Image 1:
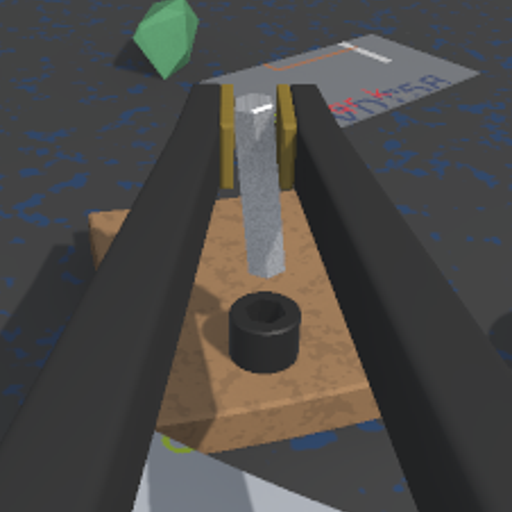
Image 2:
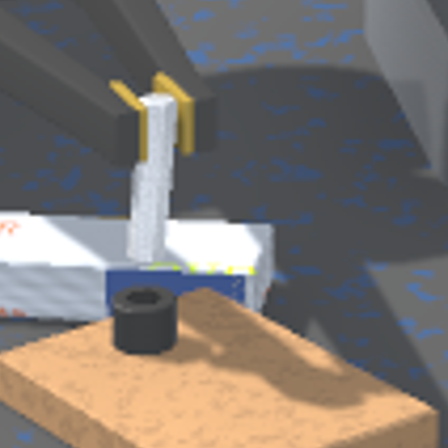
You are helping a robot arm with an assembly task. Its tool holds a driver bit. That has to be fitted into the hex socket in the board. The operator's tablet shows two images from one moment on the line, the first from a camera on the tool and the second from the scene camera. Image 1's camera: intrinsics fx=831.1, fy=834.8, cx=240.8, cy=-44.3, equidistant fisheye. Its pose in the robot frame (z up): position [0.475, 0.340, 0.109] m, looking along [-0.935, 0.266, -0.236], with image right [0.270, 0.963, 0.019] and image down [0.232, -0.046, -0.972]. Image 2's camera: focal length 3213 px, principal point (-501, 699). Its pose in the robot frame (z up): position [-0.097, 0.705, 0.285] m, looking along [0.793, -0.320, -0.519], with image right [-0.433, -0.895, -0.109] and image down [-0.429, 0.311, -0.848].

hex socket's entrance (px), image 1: (265, 311)
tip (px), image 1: (266, 268)
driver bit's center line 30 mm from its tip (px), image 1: (253, 107)
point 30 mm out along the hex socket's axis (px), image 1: (271, 157)
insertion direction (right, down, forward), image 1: [-0.02, 0.97, 0.24]
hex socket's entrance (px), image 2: (143, 297)
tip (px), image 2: (145, 258)
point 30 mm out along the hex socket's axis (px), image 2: (142, 149)
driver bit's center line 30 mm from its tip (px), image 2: (158, 104)
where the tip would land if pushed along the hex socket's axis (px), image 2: (145, 299)
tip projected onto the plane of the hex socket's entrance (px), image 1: (265, 307)
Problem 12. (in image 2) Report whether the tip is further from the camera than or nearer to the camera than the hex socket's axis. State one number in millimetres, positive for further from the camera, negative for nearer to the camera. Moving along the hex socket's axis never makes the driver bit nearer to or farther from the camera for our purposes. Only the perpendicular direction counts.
-0.8
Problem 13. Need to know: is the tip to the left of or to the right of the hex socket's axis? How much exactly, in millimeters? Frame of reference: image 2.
right, 0.3 mm
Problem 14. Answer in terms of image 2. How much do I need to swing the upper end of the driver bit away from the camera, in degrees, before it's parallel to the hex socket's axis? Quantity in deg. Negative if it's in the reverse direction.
-3.4
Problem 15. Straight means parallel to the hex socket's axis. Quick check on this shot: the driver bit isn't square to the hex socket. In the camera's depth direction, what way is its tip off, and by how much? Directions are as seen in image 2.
Toward the camera, 3.4°
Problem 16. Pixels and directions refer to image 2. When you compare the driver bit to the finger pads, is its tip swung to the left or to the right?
left
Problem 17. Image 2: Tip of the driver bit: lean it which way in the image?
Right
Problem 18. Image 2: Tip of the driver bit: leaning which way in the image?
Left
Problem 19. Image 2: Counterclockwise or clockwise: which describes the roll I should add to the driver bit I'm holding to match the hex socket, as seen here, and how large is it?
Counterclockwise, 14.9°.
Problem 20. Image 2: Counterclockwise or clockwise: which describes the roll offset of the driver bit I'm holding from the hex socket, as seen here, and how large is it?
Clockwise, 14.9°.
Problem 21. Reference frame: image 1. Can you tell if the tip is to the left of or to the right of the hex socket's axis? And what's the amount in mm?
left, 0.1 mm
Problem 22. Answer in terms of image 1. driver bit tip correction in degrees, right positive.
-5.7
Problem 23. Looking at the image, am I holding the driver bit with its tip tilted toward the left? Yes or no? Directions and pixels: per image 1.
No
